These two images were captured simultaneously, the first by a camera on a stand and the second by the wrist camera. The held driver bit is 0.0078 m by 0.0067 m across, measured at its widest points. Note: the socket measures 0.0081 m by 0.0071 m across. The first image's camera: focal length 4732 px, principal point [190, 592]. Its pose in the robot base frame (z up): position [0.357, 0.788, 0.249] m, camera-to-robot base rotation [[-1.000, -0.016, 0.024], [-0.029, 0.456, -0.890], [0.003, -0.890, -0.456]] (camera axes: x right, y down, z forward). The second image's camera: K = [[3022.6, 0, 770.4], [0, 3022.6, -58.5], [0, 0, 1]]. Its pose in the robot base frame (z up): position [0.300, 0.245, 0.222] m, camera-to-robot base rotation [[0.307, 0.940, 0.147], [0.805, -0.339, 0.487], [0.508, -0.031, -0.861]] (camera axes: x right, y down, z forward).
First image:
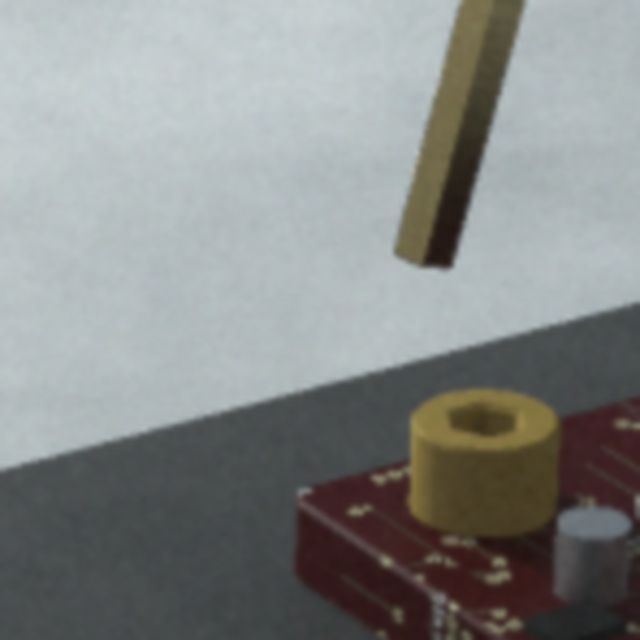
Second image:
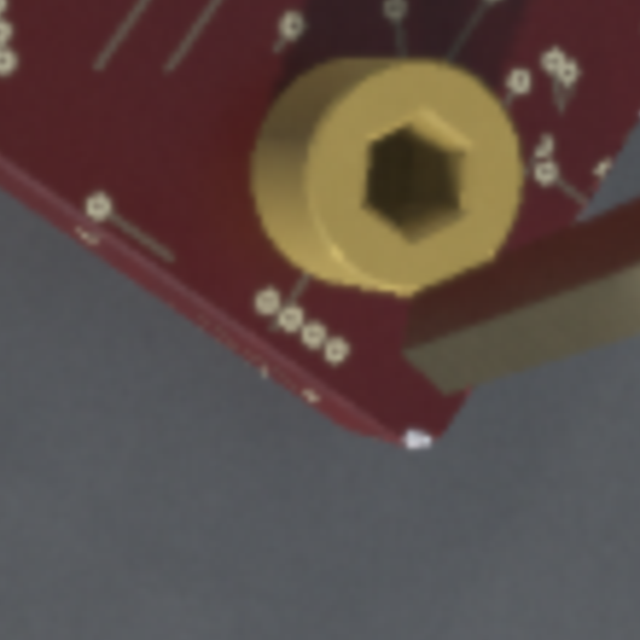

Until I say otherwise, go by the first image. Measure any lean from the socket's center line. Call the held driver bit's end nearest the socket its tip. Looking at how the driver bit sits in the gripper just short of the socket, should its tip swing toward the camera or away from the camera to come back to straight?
Its tip should swing 2° away from the camera.
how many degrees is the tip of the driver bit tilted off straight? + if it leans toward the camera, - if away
+2°
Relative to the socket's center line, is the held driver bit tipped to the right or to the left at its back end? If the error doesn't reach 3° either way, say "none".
Right
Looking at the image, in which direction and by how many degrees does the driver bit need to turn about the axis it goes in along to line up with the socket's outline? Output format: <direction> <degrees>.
counterclockwise 9
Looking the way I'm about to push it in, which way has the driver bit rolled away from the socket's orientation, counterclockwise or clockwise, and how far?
Clockwise, 9°.
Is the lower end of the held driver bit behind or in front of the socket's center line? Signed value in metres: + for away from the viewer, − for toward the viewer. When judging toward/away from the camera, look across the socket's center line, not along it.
+0.0072
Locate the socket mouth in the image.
[485, 419]
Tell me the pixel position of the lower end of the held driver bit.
[423, 257]
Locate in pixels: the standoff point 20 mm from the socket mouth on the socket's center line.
[491, 249]
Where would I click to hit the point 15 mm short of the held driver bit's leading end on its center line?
[457, 130]
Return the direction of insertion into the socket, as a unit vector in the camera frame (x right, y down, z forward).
[0.00, 0.89, 0.46]
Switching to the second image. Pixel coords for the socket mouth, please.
[418, 175]
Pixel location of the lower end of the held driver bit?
[454, 334]
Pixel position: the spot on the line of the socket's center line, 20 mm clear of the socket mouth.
[549, 187]
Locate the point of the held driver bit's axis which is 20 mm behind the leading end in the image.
[563, 294]
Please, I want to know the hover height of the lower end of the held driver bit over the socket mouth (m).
0.0157
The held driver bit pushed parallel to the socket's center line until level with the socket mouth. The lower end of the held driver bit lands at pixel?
[357, 315]
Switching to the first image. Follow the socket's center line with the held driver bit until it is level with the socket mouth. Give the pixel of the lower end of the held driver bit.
[419, 389]
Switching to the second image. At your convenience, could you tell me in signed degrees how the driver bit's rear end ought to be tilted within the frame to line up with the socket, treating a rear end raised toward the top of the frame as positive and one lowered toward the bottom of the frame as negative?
-10°
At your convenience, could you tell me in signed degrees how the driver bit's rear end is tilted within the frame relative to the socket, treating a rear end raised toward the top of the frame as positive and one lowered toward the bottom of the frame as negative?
+10°
